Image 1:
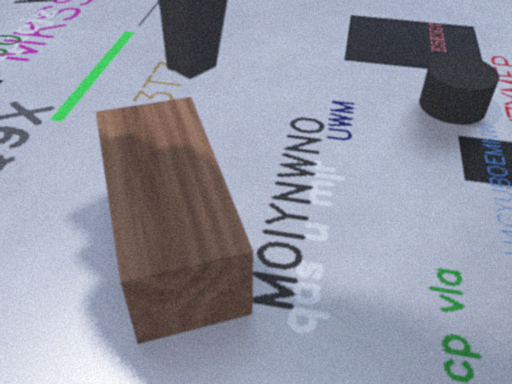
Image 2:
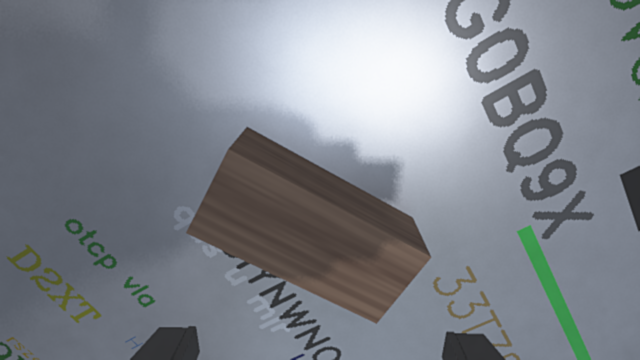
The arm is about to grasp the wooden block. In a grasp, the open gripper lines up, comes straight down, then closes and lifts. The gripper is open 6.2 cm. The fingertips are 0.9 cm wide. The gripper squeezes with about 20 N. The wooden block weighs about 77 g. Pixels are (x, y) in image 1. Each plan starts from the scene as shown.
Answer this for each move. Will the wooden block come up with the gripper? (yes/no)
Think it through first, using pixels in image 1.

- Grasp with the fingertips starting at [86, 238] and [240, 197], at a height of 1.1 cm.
Way in: clear.
The fingers overlap it by 2.4 cm from their tips.
Width at the pads: 4.0 cm
Once gripped, the pads press on it about 5° from head-on.
Weight: about 77 g
Center of mass: [167, 205], 0.1 cm horizontally from the middle of where it's gripped
The pads can hold that.
Answer: yes

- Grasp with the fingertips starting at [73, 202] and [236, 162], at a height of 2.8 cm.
Way in: clear.
The fingers overlap it by 0.7 cm from their tips.
Width at the pads: 4.0 cm
Once gripped, the pads press on it head-on.
Weight: about 77 g
Center of mass: [167, 205], 0.3 cm horizontally from the middle of where it's gripped
The pads can hold that.
Answer: yes

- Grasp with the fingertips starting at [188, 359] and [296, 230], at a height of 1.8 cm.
Way in: clear.
The fingers overlap it by 1.6 cm from their tips.
They meet a corner or a slope.
That's too steep for friction to hold.
Answer: no

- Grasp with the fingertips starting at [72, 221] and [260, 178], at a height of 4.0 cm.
Way in: clear.
Between the pads: nothing. They close 0.6 cm short of it.
Answer: no

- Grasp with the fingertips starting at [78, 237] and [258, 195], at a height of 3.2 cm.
Way in: clear.
The fingers overlap it by 0.3 cm from their tips.
Width at the pads: 4.0 cm
Once gripped, the pads press on it head-on.
Weight: about 77 g
Center of mass: [167, 205], 2.0 cm horizontally from the middle of where it's gripped
The pads can hold that.
Answer: yes

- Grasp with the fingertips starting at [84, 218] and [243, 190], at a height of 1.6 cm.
Way in: clear.
The fingers overlap it by 1.9 cm from their tips.
Width at the pads: 4.0 cm
Once gripped, the pads press on it head-on.
Weight: about 77 g
Center of mass: [167, 205], 0.3 cm horizontally from the middle of where it's gripped
The pads can hold that.
Answer: yes

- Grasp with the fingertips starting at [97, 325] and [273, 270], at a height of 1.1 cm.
Way in: clear.
The fingers overlap it by 2.3 cm from their tips.
Width at the pads: 4.0 cm
Once gripped, the pads press on it about 5° from head-on.
Weight: about 77 g
Center of mass: [167, 205], 4.0 cm horizontally from the middle of where it's gripped
The pads can hold that.
Answer: yes

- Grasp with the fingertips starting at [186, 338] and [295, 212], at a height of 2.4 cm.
Way in: clear.
The fingers overlap it by 1.1 cm from their tips.
They only catch its edge, so the first finger pushes it aside.
Answer: no
